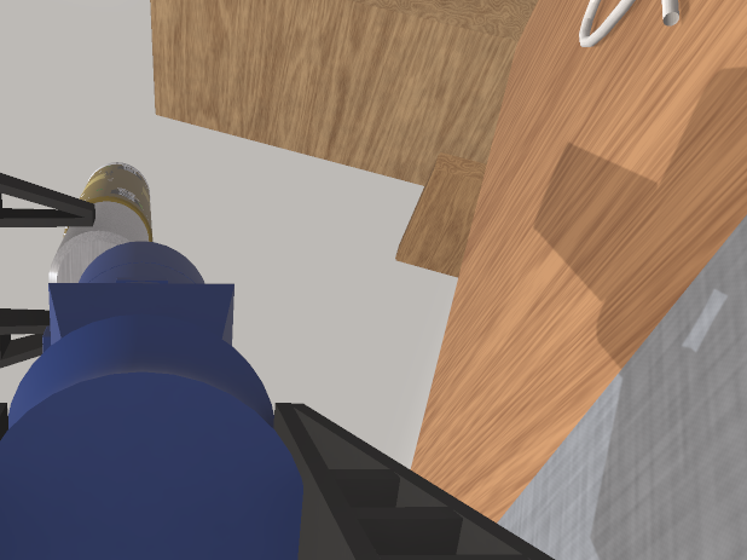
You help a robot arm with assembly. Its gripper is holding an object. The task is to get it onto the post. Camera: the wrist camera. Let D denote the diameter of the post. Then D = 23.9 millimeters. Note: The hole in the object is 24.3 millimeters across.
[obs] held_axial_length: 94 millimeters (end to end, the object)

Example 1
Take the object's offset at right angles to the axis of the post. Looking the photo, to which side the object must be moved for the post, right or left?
Left

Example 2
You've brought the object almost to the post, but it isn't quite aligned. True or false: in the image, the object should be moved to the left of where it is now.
True

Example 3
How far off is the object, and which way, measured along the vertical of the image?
1 mm toward the bottom

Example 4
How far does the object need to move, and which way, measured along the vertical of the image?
1 mm toward the top

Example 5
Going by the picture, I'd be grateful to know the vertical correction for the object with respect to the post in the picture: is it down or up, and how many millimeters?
Up, 1 mm
